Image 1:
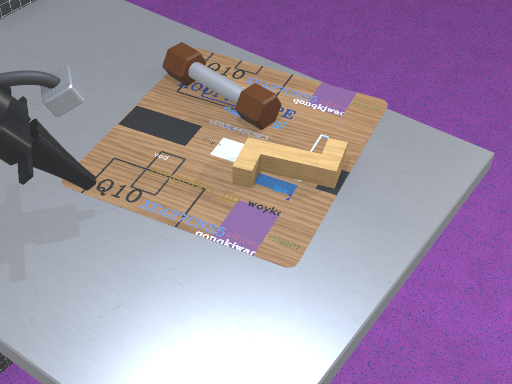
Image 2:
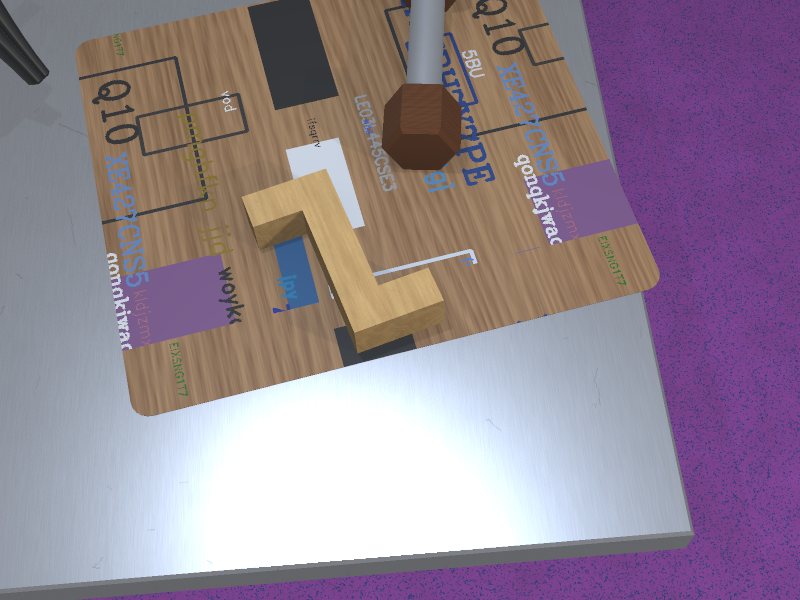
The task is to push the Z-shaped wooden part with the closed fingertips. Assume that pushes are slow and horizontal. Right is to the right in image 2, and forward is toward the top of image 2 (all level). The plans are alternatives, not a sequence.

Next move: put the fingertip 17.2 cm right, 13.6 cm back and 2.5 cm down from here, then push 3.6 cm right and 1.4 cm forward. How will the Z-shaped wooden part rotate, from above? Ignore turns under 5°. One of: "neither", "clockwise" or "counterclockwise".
neither

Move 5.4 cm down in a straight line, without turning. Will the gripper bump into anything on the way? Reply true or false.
true

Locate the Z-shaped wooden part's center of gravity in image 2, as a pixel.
(341, 258)

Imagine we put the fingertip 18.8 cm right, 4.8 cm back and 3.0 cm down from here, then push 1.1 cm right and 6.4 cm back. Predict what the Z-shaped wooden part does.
It slides along with almost no turn.

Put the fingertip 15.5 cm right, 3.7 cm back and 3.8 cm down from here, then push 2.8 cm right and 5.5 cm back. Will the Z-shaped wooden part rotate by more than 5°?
No.

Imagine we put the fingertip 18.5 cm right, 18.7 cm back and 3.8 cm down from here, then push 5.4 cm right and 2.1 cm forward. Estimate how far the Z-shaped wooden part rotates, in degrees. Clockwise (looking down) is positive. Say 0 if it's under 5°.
-24

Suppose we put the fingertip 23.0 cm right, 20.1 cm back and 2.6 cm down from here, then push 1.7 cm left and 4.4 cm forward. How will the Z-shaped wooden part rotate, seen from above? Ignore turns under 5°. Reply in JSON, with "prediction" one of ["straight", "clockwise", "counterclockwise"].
{"prediction": "straight"}

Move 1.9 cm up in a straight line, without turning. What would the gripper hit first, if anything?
Nothing

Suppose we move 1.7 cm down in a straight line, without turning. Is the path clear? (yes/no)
yes

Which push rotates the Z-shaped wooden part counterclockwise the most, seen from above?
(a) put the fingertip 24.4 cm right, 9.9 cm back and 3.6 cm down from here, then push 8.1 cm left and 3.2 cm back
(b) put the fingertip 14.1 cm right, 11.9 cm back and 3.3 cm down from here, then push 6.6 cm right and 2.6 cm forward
(a)
